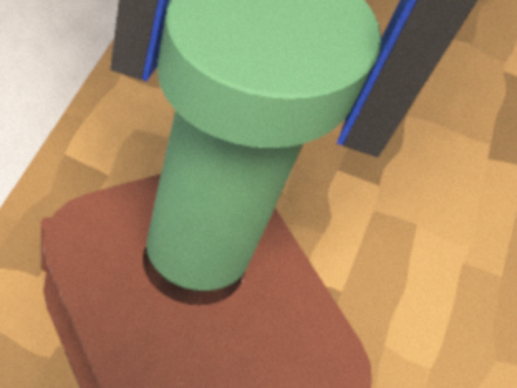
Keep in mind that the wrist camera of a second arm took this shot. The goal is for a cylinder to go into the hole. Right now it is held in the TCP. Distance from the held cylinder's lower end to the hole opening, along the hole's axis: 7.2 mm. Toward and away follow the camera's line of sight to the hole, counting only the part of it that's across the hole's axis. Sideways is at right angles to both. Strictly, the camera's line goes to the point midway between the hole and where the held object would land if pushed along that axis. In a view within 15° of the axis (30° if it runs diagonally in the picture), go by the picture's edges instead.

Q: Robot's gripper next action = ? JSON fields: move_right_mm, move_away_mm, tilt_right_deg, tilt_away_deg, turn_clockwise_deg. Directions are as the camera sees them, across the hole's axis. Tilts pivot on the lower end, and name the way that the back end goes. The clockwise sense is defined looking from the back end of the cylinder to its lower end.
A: {"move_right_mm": 0.1, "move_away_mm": 0.3, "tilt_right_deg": 0, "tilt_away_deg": 0, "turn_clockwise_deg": 0}
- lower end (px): (198, 246)
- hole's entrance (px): (193, 262)
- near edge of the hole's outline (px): (180, 302)
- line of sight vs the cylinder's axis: 40°
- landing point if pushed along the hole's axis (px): (193, 262)
